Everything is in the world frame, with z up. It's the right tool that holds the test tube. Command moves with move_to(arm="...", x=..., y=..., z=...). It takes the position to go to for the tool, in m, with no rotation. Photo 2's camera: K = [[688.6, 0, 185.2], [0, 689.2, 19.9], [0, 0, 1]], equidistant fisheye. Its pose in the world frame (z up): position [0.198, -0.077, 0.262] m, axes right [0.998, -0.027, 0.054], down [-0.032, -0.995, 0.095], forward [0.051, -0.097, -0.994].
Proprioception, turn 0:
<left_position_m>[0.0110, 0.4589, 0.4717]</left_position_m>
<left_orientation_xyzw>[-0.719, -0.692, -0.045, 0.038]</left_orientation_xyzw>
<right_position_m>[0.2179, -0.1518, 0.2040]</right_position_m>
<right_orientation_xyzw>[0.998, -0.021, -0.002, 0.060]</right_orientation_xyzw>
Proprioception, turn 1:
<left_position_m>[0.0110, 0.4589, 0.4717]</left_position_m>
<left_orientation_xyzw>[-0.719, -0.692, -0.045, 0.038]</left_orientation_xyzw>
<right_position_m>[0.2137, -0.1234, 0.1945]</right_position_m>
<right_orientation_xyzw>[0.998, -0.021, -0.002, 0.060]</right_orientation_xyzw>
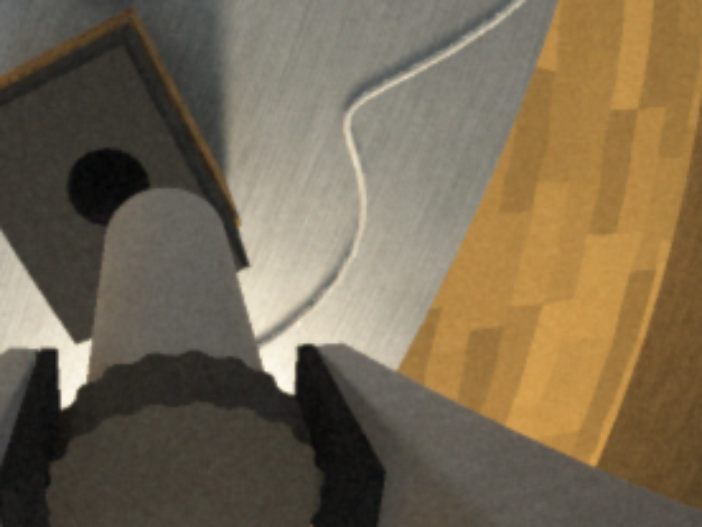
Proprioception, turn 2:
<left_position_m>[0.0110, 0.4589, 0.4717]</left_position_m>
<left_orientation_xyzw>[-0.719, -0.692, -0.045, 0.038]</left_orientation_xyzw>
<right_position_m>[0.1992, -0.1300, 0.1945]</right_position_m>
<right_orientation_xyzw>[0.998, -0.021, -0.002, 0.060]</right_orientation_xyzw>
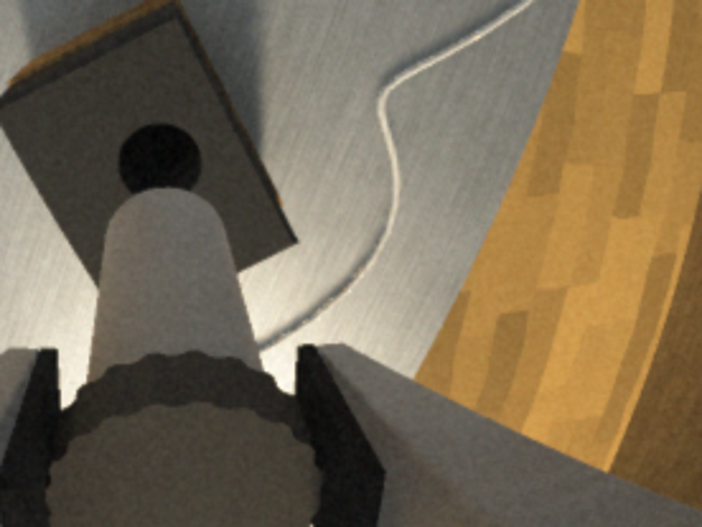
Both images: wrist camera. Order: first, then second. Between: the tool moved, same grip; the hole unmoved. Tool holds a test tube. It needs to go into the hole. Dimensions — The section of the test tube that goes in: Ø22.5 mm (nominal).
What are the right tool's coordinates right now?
[0.1992, -0.1300, 0.1945]
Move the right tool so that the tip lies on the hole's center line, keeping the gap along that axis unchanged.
move_to(arm="right", x=0.1991, y=-0.1337, z=0.1945)
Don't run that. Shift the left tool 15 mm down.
move_to(arm="left", x=0.0110, y=0.4589, z=0.4567)
